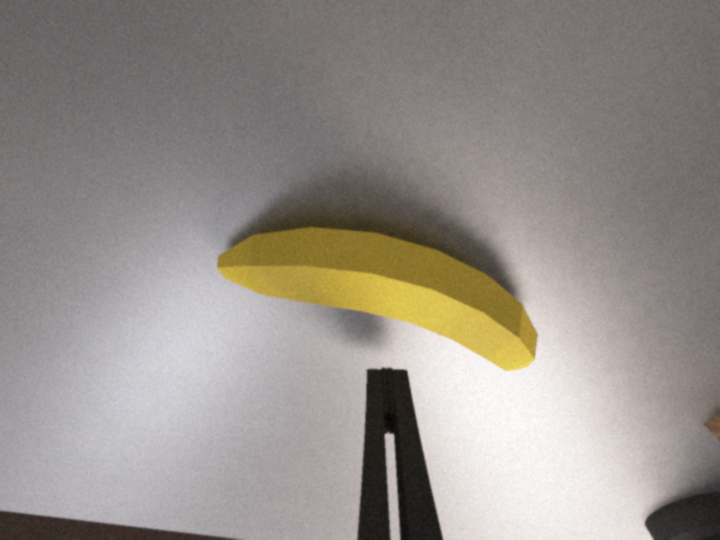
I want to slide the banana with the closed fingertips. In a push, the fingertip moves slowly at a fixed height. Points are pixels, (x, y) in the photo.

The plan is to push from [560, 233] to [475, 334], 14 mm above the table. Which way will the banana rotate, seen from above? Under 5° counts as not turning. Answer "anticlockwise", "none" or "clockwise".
clockwise
